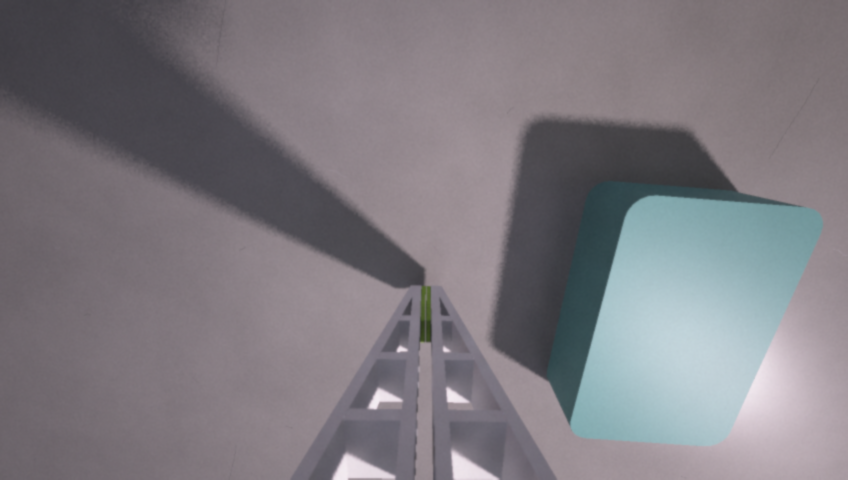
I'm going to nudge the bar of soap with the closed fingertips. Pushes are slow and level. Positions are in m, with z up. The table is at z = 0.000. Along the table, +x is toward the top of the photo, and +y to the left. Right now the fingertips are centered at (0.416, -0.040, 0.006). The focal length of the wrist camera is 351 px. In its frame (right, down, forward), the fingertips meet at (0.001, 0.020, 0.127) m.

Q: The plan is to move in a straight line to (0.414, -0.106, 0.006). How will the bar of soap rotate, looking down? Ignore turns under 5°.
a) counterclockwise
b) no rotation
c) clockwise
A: b

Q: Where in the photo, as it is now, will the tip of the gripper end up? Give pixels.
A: (607, 303)

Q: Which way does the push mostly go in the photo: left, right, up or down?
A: right

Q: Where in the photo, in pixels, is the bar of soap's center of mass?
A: (657, 315)

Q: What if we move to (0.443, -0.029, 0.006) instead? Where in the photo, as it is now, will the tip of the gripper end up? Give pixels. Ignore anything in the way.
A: (393, 224)

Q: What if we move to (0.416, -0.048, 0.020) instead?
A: (449, 316)

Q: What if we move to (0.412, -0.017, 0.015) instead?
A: (357, 320)

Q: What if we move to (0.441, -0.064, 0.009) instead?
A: (498, 234)
